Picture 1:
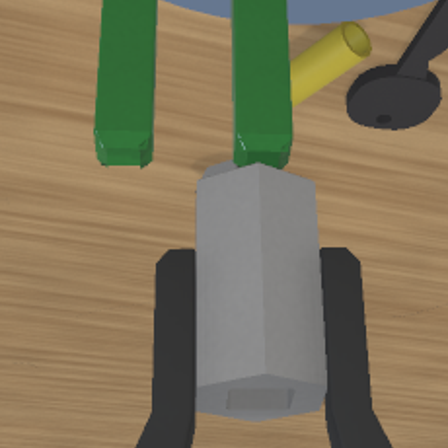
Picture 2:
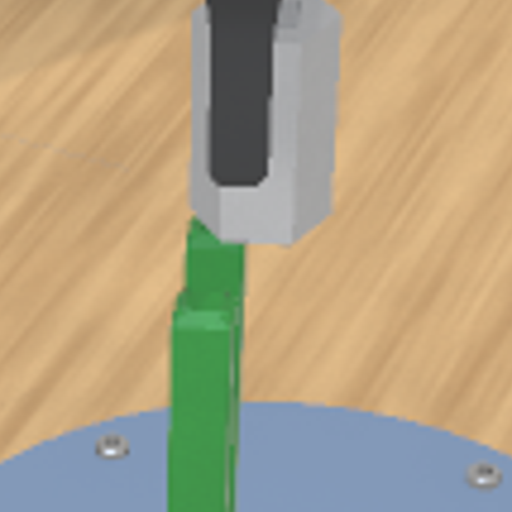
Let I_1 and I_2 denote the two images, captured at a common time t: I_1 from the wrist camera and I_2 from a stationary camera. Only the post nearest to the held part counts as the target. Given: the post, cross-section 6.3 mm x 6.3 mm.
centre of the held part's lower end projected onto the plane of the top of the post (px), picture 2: [259, 229]
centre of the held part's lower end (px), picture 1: [253, 195]
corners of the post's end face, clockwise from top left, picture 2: [195, 209], [243, 212], [239, 237], [191, 234]
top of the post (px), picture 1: [262, 159]
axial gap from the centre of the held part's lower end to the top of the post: 2.0 mm
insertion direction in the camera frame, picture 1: [-0.02, -0.88, 0.48]
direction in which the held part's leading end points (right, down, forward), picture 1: [-0.03, -0.87, 0.49]

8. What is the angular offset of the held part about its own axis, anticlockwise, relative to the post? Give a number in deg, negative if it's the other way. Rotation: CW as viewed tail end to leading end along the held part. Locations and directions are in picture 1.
0
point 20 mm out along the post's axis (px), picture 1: [268, 326]
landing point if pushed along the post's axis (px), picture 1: [253, 180]

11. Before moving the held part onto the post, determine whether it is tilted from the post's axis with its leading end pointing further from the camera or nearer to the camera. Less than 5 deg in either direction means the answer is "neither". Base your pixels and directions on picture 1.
neither
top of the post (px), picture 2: [217, 223]

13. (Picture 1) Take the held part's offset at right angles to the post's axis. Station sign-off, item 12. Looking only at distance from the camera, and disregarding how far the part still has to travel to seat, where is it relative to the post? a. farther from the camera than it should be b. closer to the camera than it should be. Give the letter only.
a

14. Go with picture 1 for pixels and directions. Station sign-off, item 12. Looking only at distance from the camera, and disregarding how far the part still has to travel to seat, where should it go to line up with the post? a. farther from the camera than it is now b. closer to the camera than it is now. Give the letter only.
b
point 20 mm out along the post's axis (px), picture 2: [222, 61]
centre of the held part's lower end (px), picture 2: [260, 213]
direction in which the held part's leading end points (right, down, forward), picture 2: [0.08, 0.81, 0.57]

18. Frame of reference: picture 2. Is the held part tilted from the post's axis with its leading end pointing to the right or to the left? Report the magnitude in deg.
right, 1 deg
